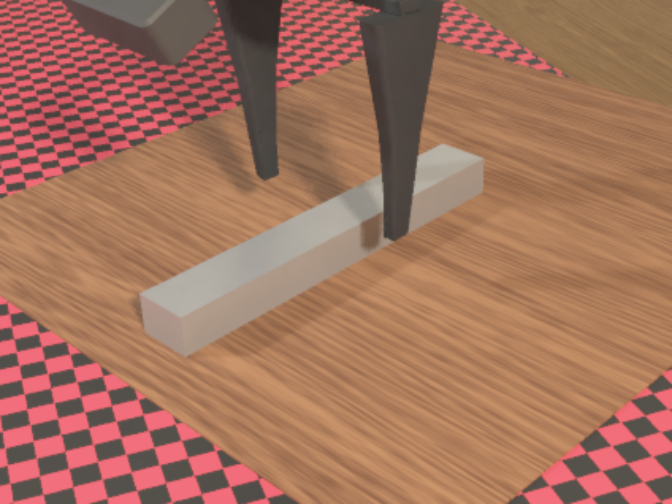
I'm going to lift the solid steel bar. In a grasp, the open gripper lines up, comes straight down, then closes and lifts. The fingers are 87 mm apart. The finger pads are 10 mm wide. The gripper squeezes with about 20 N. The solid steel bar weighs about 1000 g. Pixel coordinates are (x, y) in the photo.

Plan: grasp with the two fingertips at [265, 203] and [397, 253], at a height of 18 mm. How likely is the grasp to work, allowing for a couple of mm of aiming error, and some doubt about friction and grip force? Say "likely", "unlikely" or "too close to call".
too close to call
